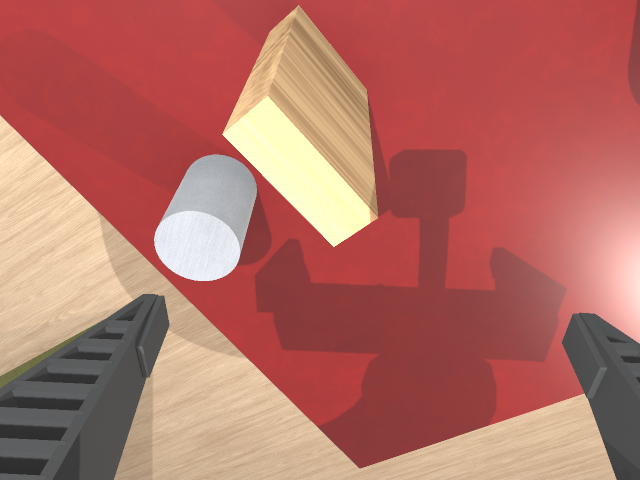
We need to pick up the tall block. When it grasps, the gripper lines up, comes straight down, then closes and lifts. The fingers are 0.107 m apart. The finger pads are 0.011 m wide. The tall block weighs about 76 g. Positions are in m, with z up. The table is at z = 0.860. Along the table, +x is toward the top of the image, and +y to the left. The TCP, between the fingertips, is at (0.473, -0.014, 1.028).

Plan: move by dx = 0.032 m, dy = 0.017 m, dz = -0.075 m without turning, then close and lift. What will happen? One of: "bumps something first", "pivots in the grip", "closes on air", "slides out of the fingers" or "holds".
holds
